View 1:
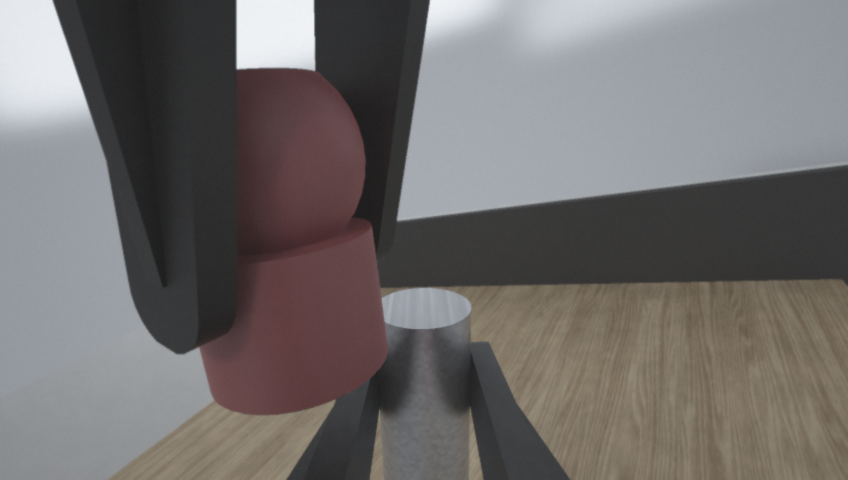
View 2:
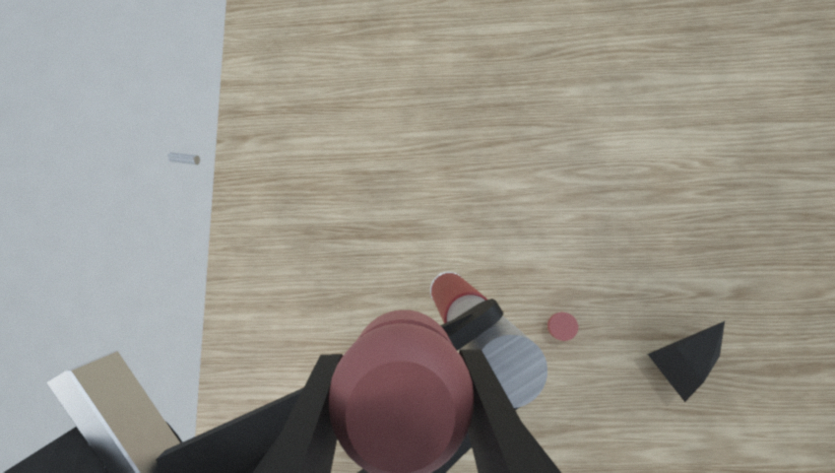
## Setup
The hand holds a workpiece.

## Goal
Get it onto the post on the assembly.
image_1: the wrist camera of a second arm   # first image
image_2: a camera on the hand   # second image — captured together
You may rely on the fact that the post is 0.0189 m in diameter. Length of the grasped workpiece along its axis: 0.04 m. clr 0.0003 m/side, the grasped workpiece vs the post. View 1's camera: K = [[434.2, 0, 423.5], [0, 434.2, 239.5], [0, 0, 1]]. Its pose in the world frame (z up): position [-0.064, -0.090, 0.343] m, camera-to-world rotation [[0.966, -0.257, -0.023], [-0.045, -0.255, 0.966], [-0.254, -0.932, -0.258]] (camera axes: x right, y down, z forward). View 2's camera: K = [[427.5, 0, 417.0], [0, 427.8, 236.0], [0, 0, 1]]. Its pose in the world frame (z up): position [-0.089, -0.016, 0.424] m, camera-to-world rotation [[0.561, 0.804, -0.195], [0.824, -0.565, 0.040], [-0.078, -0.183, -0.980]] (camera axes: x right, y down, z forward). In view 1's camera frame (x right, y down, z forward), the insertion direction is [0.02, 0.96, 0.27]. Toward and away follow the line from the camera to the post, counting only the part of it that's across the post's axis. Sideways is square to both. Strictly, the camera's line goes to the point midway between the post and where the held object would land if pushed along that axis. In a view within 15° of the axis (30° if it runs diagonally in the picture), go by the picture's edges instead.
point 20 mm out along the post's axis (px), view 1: (420, 206)
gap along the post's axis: 1.2 mm
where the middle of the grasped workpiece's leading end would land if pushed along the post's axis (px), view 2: (403, 358)
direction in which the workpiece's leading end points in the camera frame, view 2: [-0.02, 0.06, 1.00]

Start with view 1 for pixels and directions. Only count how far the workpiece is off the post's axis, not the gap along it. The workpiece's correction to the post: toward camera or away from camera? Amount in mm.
Away from camera, 18.8 mm.

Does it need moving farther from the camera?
Yes.

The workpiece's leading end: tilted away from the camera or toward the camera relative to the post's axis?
toward
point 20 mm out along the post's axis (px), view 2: (535, 403)
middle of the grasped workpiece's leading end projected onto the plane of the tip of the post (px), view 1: (304, 369)
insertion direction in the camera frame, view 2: [-0.04, -0.02, 1.00]
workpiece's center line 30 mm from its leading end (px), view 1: (264, 156)
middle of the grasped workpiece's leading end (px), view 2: (403, 360)
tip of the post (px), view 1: (422, 306)
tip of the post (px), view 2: (511, 371)
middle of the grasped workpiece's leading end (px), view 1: (303, 361)

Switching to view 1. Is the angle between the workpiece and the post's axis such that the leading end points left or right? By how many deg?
right, 5°

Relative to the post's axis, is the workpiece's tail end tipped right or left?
left
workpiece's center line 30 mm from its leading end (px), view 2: (401, 397)
